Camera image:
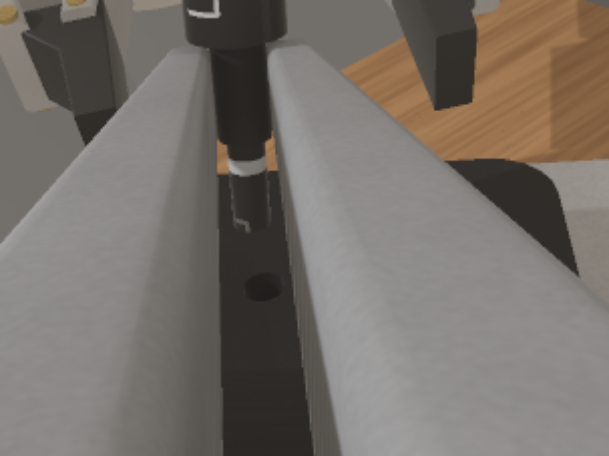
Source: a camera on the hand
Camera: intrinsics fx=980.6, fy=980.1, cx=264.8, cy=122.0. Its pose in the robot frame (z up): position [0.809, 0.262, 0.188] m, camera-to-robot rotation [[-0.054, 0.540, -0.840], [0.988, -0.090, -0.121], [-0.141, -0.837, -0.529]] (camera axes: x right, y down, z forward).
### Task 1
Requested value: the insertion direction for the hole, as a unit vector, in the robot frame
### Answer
[0.00, 0.00, -1.00]
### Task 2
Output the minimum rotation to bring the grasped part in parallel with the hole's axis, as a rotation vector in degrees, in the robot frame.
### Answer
[3, 11, 0]
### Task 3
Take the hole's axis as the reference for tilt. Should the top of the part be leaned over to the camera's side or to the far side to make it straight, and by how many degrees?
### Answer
To the camera's side, 9.8 degrees.
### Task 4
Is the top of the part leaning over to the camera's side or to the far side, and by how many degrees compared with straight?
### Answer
To the far side, 9.8 degrees.
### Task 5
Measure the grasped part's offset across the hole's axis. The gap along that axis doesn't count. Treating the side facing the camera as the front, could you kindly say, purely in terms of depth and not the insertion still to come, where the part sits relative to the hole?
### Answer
Behind it
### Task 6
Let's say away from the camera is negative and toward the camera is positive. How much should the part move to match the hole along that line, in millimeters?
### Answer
+4 mm
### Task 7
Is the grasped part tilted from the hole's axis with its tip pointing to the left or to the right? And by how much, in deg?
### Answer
left, 5.3°
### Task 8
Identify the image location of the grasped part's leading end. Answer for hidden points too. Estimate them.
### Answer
[252, 223]
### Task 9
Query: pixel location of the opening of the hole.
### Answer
[263, 286]
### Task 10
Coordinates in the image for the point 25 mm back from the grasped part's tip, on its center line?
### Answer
[238, 54]
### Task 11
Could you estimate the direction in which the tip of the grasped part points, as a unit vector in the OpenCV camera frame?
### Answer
[0.07, 0.93, 0.37]
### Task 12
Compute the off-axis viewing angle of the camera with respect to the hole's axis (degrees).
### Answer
48.7°
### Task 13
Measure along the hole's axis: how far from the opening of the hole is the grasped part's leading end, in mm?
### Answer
8 mm
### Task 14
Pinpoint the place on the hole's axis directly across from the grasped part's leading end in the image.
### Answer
[255, 243]
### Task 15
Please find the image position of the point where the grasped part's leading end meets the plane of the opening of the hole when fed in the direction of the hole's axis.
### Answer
[260, 266]
